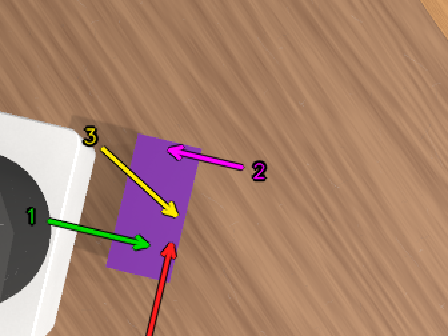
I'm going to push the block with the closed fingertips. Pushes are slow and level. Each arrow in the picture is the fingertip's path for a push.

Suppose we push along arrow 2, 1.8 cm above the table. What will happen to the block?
It slides, and turns counterclockwise by about 30° (seen from above).

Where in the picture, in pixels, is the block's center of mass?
[154, 208]

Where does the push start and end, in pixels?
From [241, 167] to [170, 150]
